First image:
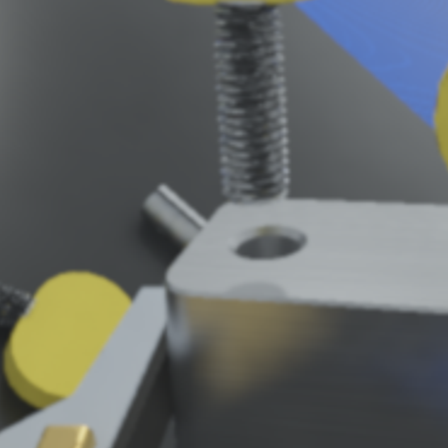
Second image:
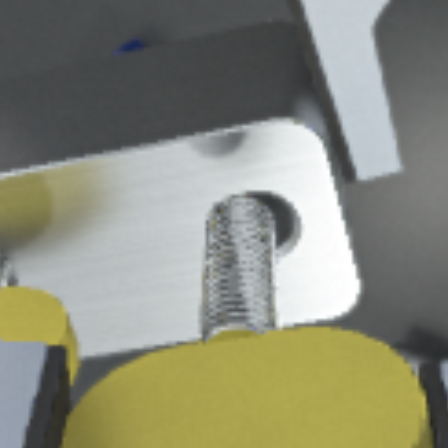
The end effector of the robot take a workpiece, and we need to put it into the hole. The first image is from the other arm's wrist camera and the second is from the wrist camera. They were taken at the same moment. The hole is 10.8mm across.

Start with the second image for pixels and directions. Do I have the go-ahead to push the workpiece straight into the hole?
Not yet. Move the workpiece 0.28 cm right and 0.83 cm farther from the camera. Then guide it straight in.
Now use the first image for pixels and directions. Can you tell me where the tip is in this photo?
(256, 194)
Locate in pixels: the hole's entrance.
(267, 241)
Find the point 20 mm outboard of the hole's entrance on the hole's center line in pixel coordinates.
(262, 125)
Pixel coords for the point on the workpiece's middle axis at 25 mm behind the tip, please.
(247, 31)
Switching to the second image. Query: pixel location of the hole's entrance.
(259, 227)
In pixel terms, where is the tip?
(240, 222)
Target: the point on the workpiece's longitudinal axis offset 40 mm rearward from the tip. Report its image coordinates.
(239, 420)
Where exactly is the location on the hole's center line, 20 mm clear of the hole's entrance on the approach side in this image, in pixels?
(262, 307)
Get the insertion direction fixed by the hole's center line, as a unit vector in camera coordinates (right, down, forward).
[0.12, -0.34, 0.93]
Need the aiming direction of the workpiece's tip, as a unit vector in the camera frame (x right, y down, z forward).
[0.13, -0.33, 0.94]
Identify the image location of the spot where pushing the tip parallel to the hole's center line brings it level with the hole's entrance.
(240, 180)
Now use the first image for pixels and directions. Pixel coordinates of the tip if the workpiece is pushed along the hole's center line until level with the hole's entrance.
(259, 266)
